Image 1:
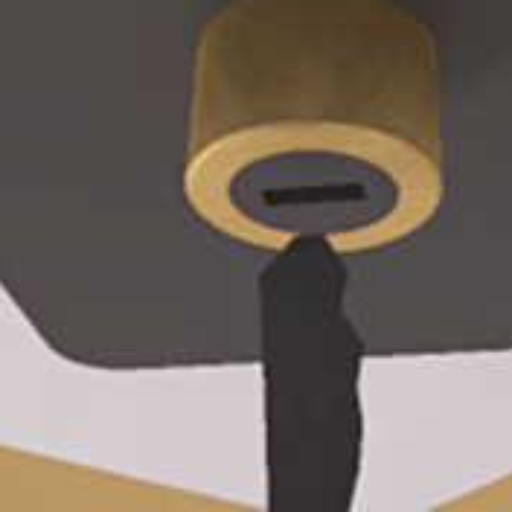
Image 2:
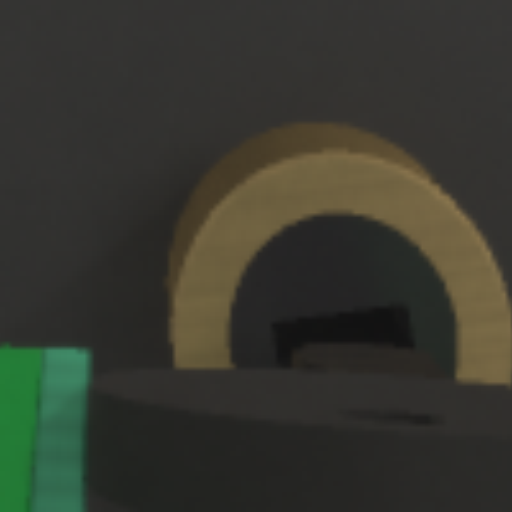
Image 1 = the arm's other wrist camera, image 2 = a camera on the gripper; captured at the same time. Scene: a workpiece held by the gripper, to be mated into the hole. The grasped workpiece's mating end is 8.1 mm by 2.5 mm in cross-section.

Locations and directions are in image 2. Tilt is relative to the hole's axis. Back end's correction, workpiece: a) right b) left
a
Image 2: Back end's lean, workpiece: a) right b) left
b
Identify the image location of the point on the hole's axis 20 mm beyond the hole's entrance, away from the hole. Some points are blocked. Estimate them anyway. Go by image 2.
(385, 434)
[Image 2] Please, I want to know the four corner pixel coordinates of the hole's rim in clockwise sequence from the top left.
(271, 322), (407, 303), (415, 353), (279, 372)
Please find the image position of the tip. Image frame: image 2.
(354, 367)
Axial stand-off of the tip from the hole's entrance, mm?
4.3 mm
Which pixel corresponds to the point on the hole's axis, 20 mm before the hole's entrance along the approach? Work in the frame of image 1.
(305, 446)
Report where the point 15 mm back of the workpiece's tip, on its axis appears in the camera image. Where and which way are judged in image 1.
(320, 442)
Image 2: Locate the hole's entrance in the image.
(343, 337)
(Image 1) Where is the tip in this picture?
(309, 239)
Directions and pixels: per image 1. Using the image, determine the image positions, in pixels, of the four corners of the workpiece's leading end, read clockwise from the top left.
(293, 235), (324, 233), (324, 243), (294, 245)
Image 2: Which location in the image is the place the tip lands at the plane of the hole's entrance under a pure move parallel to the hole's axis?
(346, 348)
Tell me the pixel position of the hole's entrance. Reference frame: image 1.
(313, 194)
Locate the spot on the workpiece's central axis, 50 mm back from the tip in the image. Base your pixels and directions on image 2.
(396, 480)
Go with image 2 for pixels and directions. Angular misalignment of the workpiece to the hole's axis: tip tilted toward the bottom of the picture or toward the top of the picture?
down
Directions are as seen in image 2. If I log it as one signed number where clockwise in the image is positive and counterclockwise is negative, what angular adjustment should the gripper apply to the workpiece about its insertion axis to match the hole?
-10°
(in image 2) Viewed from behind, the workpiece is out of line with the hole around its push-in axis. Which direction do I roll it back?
Counterclockwise
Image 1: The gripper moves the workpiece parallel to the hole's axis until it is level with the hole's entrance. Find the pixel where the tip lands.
(311, 190)
